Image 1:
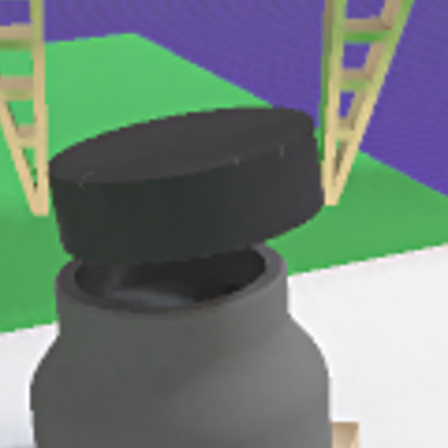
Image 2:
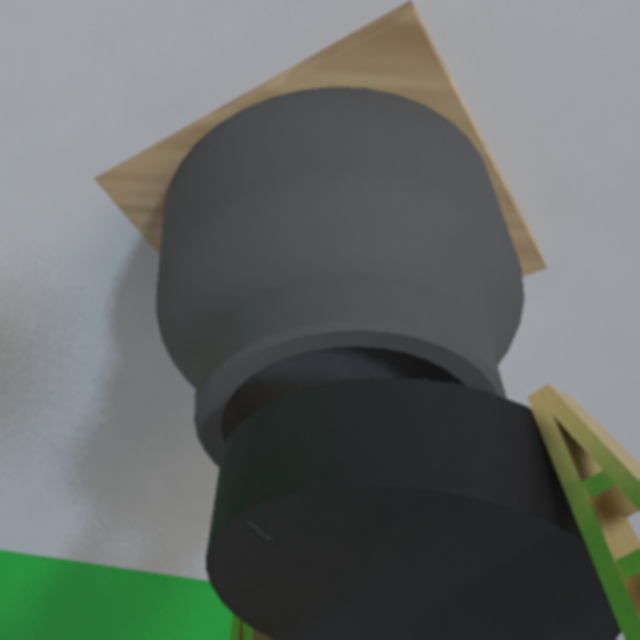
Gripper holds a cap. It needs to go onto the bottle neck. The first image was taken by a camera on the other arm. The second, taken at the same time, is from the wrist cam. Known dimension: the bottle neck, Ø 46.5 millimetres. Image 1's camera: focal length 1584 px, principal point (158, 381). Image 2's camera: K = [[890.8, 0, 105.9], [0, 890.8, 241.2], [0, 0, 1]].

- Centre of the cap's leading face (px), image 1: (192, 220)
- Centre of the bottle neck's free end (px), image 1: (170, 269)
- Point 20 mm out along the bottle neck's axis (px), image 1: (162, 172)
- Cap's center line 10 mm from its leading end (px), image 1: (183, 170)
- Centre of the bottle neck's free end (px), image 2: (346, 429)
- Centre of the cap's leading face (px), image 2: (401, 491)
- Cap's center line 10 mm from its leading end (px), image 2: (402, 557)
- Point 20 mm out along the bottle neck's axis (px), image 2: (360, 550)
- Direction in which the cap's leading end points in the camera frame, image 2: [0.22, -0.68, 0.70]
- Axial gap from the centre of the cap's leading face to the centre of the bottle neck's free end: 11.2 mm
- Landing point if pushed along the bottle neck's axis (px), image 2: (391, 427)
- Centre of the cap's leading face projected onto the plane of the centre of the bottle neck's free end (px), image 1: (196, 274)
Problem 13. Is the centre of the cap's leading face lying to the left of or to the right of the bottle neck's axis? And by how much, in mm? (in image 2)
Right, 6.5 mm
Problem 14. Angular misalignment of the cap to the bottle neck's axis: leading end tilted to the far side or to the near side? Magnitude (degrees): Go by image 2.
0°
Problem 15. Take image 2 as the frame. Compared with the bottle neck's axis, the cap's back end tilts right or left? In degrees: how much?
Left, 7°
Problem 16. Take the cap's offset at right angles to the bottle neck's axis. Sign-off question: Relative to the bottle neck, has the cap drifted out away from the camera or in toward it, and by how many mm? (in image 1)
In toward the camera, 4.0 mm
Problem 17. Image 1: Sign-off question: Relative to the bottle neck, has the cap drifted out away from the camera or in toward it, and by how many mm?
In toward the camera, 4.0 mm
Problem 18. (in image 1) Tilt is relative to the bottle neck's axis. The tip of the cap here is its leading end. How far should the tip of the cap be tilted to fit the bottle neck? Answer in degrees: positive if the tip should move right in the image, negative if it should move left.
-6°
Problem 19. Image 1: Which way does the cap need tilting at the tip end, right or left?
Left
